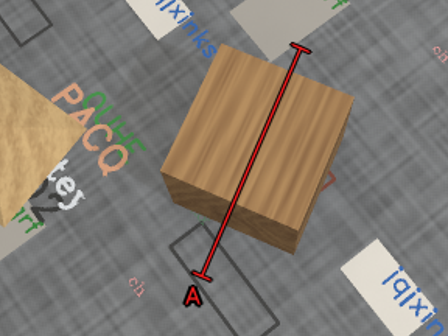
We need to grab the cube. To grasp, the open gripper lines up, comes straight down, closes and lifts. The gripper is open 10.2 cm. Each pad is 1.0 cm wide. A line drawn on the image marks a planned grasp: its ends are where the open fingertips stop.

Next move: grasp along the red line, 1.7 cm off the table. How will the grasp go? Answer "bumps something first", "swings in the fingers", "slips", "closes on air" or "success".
success
